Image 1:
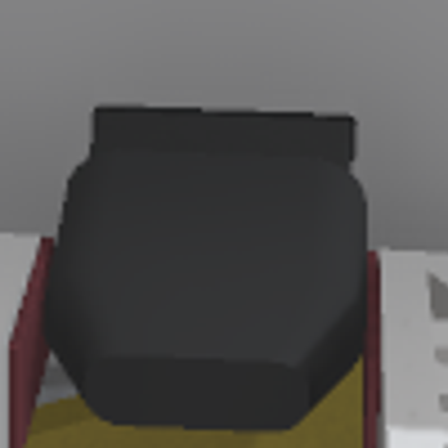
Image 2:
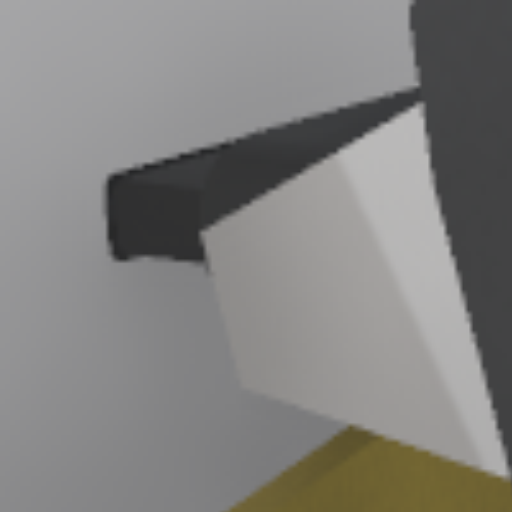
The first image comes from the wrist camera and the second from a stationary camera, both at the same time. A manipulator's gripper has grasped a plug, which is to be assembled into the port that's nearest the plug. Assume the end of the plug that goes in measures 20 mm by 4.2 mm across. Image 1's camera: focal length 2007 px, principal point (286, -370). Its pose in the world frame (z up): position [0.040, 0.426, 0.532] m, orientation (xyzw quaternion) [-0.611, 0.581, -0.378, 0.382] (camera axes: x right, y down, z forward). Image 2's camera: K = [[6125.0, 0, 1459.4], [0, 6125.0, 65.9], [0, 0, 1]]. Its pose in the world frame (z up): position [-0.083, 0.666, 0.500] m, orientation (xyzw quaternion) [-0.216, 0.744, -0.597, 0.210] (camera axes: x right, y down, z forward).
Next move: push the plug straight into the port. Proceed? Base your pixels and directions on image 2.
Yes. It's lined up and straight, so push it straight in.
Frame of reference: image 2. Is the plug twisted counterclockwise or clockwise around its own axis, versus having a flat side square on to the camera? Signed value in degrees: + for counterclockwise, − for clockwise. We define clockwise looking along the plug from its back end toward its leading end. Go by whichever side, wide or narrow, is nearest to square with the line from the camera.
17
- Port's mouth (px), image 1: (224, 134)
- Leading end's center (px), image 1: (223, 135)
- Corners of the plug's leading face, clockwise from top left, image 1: (96, 108), (352, 118), (350, 161), (97, 151)
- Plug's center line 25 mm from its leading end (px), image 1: (198, 376)
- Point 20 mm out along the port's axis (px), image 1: (205, 321)
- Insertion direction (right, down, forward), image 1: [0.04, -0.42, 0.91]
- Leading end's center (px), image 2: (247, 179)
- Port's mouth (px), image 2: (246, 181)
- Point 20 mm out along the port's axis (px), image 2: (508, 211)
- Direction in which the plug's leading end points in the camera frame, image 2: [-0.82, -0.07, 0.57]
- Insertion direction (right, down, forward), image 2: [-0.82, -0.07, 0.57]
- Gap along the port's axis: 0 mm
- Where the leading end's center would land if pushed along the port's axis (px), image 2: (245, 179)
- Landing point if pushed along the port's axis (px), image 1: (223, 133)
